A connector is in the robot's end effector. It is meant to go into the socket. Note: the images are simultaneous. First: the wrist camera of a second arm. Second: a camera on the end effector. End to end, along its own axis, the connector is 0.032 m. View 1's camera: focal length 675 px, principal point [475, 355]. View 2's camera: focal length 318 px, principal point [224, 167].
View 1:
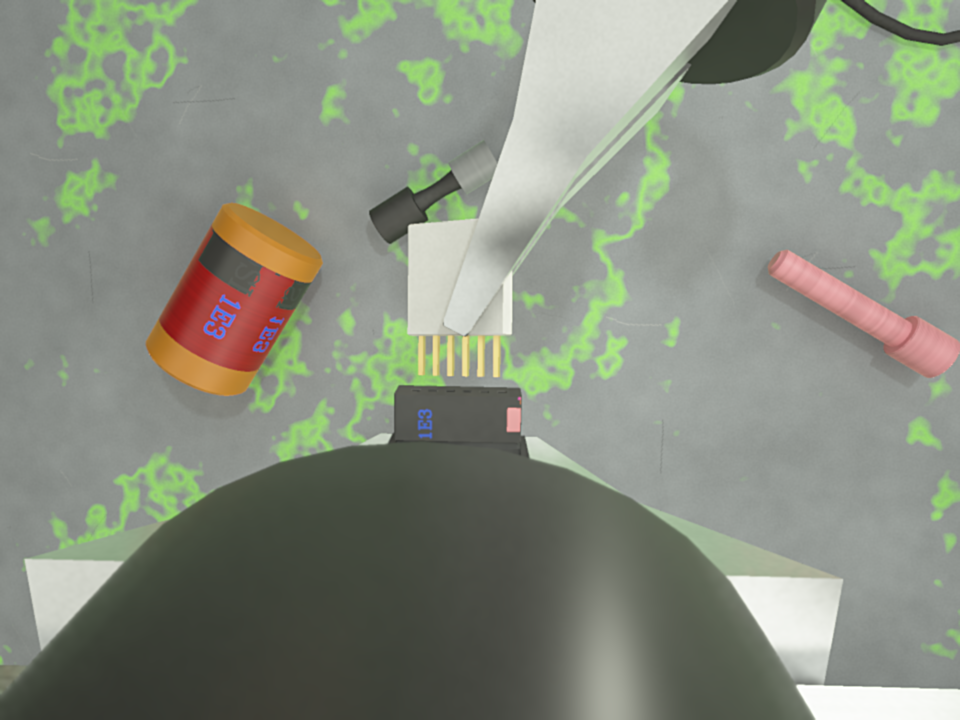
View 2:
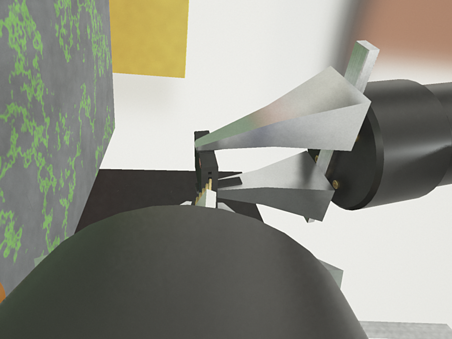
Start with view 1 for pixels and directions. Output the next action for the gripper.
Tilt the connector's tail end 11.4° closer to the camera, pivoting on its leading end. Roll it 24.8° counterclockwise, as seen from its tail end. Move the connector 4 mm closer to the camera. Then push it straight in.
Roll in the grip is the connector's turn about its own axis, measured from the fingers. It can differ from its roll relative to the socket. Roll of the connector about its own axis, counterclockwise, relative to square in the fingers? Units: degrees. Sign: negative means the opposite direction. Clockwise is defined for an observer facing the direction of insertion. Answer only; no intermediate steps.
-24.8
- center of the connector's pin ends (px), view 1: [458, 376]
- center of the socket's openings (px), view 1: [458, 390]
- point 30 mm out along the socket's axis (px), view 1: [460, 241]
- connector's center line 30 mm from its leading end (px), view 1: [459, 232]
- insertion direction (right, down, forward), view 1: [-0.02, 0.98, 0.20]
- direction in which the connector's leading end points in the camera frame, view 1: [-0.01, 1.00, 0.00]
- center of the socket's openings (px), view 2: [209, 186]
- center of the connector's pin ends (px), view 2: [202, 191]
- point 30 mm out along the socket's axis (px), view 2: [220, 238]
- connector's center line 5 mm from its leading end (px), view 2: [201, 198]
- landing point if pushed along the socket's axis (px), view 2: [201, 187]
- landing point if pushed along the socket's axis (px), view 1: [458, 386]
